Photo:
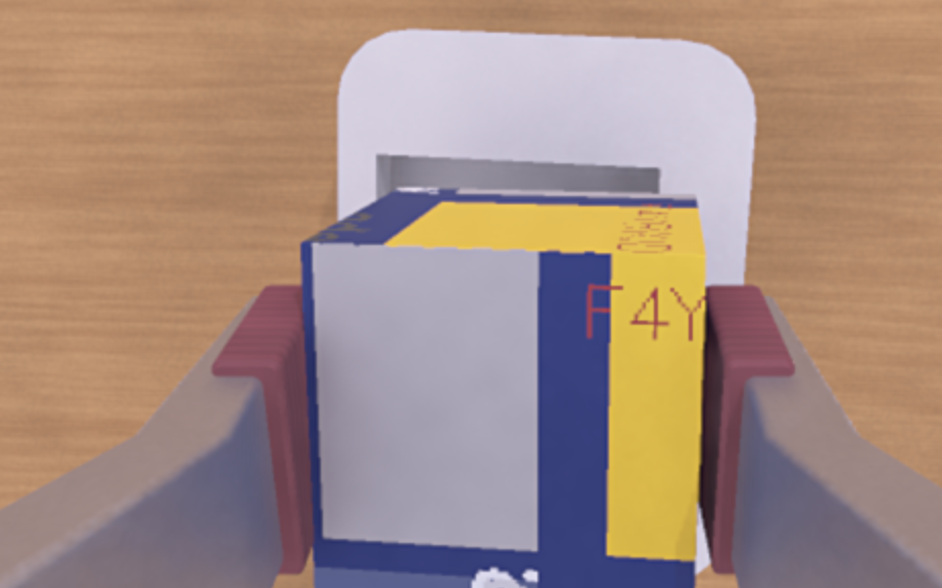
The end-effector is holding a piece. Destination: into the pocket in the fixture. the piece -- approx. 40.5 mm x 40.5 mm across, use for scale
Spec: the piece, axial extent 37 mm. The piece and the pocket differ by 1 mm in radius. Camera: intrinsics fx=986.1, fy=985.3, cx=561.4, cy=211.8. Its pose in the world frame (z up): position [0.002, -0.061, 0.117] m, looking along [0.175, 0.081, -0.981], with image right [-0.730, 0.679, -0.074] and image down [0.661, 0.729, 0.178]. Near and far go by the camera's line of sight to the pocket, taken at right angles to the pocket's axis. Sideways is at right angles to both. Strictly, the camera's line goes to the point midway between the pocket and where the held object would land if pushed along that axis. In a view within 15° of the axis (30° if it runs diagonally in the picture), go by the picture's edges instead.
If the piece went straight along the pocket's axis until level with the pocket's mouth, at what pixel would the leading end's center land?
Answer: [552, 310]
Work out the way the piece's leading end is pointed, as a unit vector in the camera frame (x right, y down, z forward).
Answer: [0.11, -0.17, 0.98]
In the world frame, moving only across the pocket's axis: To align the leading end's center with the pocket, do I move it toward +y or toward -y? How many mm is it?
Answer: -y, 5.2 mm
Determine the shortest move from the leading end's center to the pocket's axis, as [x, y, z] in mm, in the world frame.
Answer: [3.4, -5.2, 0.0]
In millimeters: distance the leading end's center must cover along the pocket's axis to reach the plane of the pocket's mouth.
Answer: 12.5 mm
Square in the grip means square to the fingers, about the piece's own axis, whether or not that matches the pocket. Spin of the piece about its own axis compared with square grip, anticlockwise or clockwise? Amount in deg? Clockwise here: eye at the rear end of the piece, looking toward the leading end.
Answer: 0°
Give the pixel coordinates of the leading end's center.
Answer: [544, 334]
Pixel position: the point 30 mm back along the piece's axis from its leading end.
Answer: [510, 415]
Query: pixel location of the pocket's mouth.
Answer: [512, 299]
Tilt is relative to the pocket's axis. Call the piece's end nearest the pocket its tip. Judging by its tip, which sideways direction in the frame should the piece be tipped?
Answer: Left
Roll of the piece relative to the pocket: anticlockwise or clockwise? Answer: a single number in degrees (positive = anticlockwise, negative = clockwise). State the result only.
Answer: 2
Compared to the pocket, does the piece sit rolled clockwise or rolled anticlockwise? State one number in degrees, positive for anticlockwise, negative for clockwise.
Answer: 2
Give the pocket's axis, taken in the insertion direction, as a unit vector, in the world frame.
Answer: [0.00, 0.00, -1.00]
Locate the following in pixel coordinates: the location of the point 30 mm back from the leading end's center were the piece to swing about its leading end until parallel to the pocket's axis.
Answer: [519, 416]
